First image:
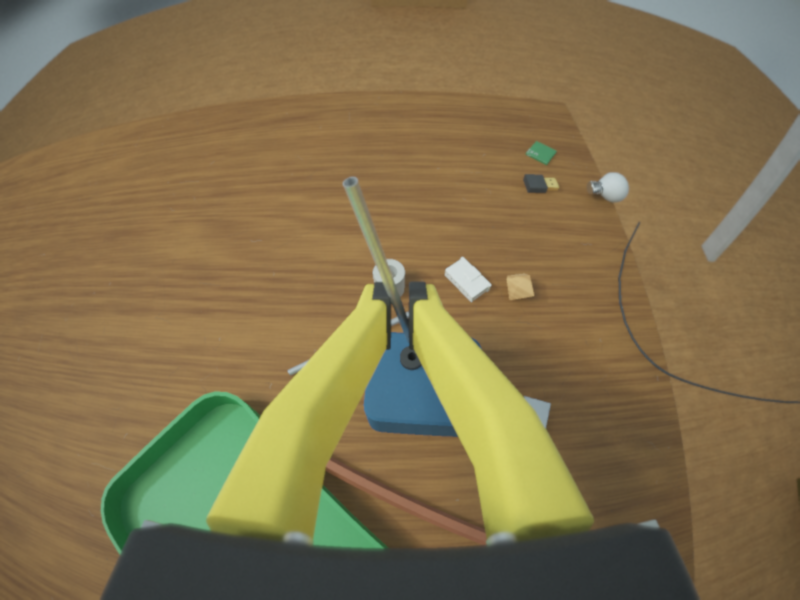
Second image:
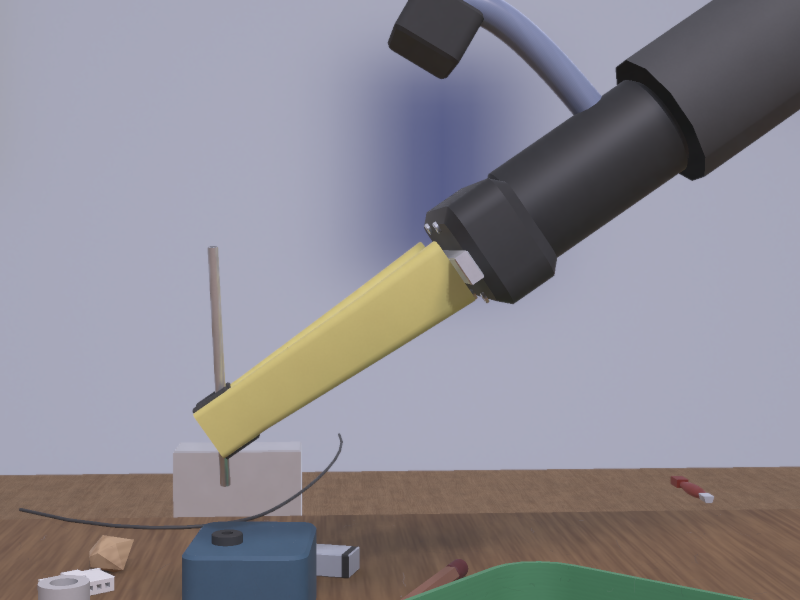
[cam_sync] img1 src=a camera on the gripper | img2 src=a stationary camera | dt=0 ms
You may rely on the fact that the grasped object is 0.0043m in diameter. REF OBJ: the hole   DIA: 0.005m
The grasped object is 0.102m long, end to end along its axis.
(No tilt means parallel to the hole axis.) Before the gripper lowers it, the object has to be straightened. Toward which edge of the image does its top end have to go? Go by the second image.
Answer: Right
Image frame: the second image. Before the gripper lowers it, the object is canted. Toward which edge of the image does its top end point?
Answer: Left
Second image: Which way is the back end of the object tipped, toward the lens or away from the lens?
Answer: Toward the lens
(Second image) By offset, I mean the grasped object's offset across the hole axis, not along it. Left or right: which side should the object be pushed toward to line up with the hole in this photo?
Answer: right
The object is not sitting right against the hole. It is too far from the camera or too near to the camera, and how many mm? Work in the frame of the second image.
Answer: Too near to the camera, by 0.9 mm.
